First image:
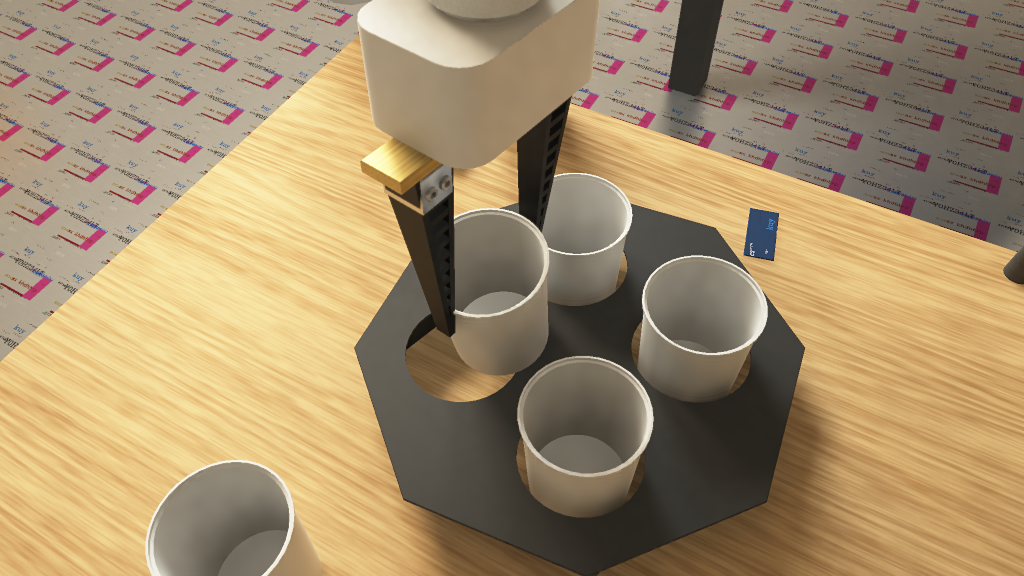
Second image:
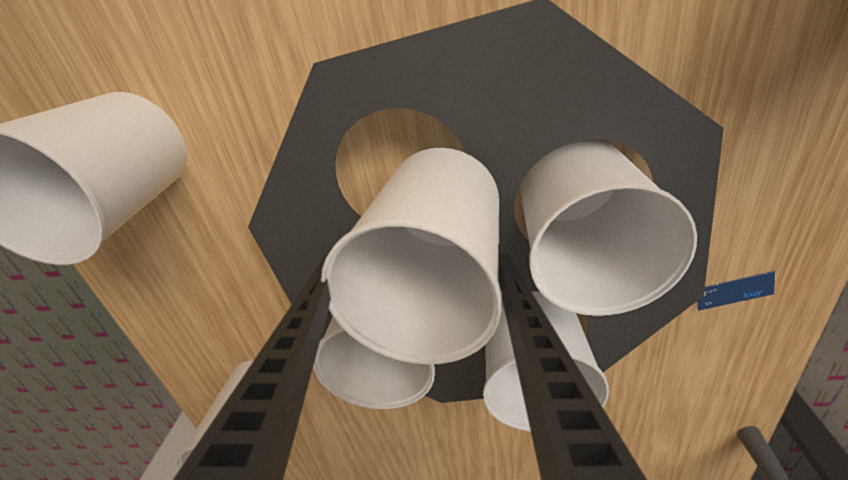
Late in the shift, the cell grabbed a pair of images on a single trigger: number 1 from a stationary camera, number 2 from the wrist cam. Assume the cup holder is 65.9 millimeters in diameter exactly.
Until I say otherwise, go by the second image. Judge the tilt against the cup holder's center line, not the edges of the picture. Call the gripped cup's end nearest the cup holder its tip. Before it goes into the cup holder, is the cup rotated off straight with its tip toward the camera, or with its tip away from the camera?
It's rotated with its tip toward the camera.
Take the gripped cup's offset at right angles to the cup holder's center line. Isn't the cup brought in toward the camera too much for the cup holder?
No
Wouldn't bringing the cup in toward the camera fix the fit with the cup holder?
Yes
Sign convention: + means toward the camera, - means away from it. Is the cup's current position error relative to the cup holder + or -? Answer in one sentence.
The error is -.
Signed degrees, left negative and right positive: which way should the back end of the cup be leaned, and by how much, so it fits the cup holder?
+7°
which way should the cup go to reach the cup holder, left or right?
left
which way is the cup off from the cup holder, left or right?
right
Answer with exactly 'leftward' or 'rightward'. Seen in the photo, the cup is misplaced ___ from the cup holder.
rightward
